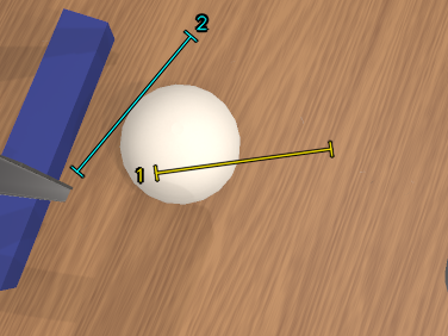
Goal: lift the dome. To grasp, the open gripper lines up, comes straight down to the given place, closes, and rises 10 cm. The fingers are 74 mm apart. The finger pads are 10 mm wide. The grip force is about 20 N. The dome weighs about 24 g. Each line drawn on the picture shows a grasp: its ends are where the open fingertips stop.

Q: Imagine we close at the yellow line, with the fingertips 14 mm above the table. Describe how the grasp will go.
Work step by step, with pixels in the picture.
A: Open fingertips: [156, 173] and [331, 149]
Way in: a finger hits the dome at [152, 159].
Answer: A finger hits the dome on the way in.
